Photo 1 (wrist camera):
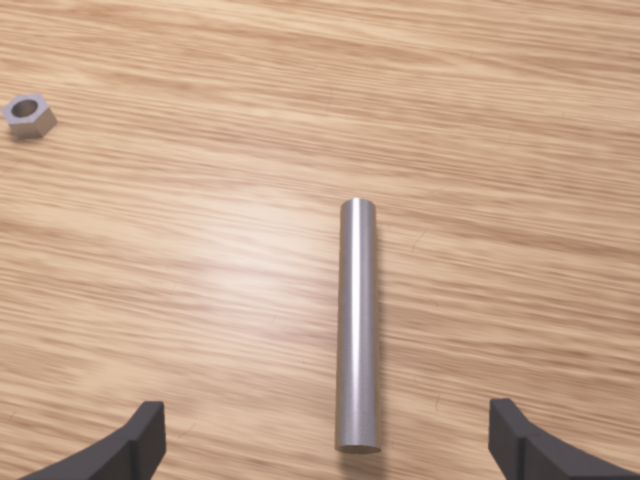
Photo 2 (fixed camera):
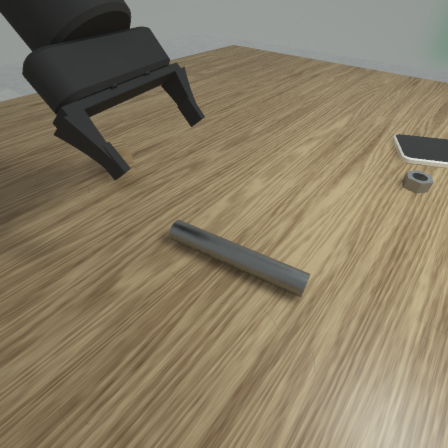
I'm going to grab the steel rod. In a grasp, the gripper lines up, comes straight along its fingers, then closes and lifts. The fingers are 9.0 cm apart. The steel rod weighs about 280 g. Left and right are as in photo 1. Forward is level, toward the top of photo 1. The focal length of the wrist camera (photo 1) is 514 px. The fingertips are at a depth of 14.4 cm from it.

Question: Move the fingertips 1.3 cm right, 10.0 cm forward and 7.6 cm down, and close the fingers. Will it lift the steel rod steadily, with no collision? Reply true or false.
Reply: true
